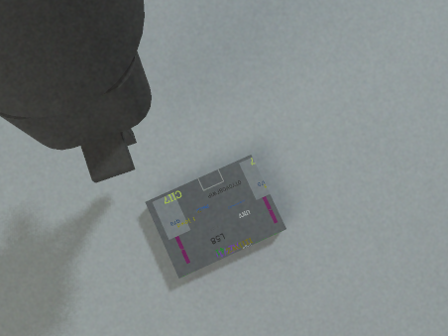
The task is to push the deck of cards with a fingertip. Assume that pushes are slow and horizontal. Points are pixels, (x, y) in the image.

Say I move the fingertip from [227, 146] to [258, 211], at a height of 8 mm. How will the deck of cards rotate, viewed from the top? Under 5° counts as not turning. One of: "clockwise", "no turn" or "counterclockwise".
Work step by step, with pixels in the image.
In the image, it goes mostly down.
The center of mass is at [215, 216].
The push's line passes right of the center of mass.
Pushing down, right of the center of mass, turns it clockwise.
Answer: clockwise
